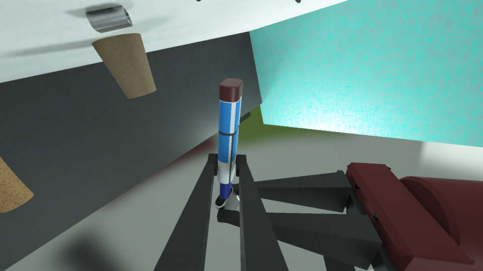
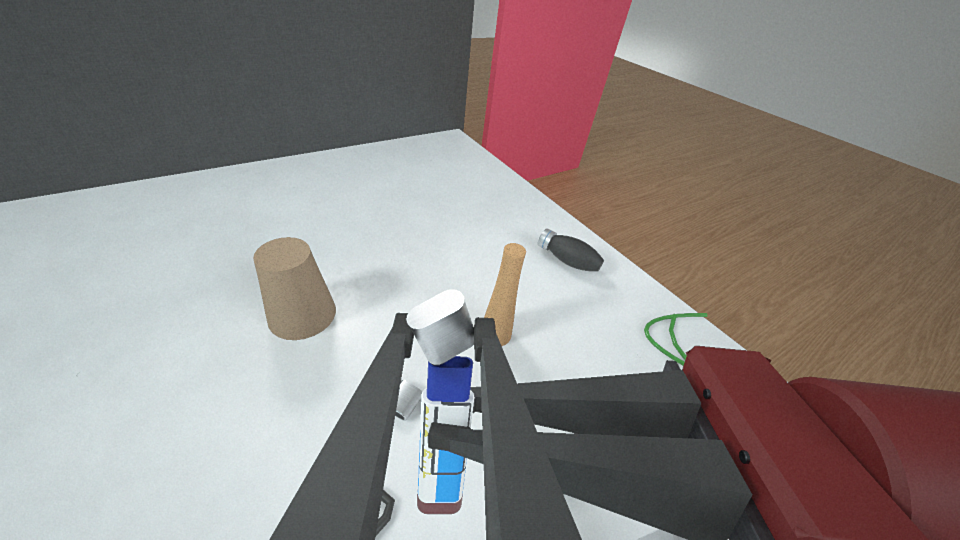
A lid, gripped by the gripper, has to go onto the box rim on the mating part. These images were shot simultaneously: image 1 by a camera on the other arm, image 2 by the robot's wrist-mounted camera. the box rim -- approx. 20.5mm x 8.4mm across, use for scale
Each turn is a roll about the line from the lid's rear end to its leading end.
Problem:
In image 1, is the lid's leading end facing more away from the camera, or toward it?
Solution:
toward
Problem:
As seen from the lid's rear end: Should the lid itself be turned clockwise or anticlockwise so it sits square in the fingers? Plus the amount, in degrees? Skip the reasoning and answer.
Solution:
27° clockwise
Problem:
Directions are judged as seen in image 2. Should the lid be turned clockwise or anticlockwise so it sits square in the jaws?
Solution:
clockwise
